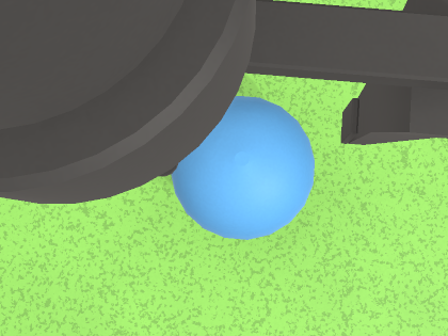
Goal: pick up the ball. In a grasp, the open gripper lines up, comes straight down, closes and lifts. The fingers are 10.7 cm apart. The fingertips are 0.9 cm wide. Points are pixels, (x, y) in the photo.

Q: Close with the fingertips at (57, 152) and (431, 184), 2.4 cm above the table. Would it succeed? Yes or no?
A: Yes
